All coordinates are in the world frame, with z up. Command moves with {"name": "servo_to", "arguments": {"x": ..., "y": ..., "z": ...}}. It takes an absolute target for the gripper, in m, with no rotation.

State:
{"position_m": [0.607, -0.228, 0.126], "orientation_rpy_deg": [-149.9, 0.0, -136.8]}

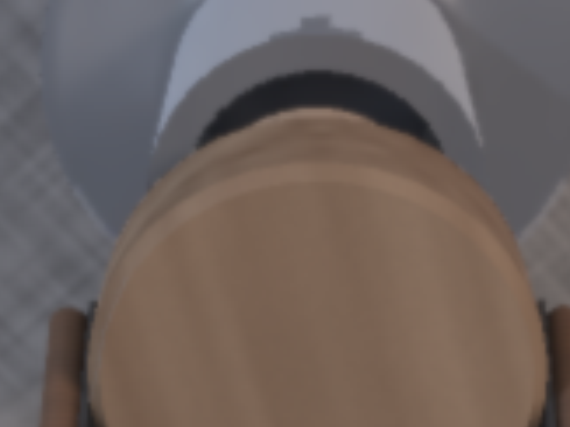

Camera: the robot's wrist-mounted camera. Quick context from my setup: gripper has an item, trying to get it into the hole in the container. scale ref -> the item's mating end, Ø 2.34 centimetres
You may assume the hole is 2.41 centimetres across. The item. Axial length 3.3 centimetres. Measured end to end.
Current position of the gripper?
[0.607, -0.228, 0.126]
